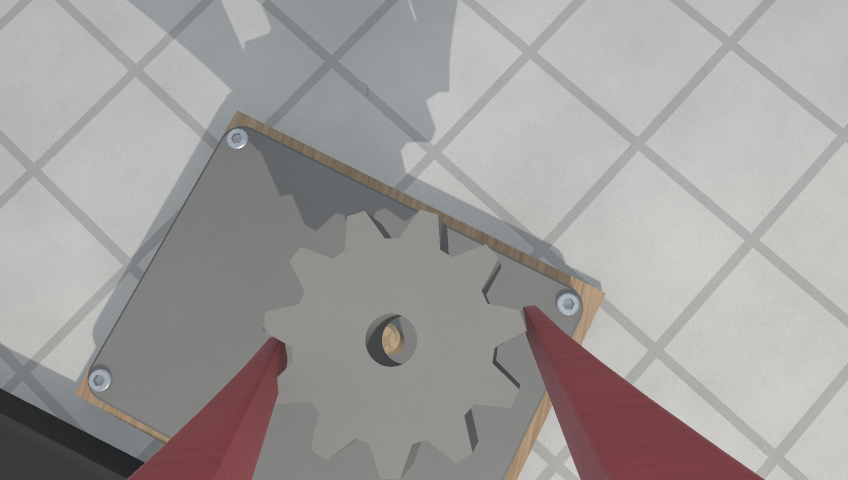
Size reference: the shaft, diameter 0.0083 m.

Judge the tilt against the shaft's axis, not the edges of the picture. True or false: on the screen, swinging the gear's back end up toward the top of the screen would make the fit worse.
False

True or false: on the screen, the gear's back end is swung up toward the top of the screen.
False

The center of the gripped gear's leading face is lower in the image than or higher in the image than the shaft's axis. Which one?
Lower

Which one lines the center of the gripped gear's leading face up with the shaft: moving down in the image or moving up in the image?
Up

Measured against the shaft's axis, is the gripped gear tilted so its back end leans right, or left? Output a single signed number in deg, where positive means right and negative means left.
-6

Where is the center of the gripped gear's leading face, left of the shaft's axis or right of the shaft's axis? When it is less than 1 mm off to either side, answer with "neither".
Right

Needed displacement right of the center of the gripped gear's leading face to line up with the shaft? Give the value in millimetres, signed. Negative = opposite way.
-7.6

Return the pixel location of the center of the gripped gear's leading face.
[405, 339]

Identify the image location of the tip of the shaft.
[384, 337]

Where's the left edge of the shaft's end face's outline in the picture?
[373, 337]

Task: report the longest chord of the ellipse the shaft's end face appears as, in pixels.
23 px

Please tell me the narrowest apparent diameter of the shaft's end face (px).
22 px

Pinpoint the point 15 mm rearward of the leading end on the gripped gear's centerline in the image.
[392, 340]

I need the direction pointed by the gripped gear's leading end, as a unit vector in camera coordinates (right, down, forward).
[0.14, 0.13, 0.98]

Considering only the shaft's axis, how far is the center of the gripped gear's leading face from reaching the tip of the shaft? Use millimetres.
Can't tell exactly when looking along the axis: probably 21 to 42 mm. A look from the side would help.

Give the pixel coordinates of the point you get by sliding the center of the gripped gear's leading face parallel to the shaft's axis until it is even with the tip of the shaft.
[412, 344]

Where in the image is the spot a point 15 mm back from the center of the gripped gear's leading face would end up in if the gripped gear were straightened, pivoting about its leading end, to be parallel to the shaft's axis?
[401, 337]
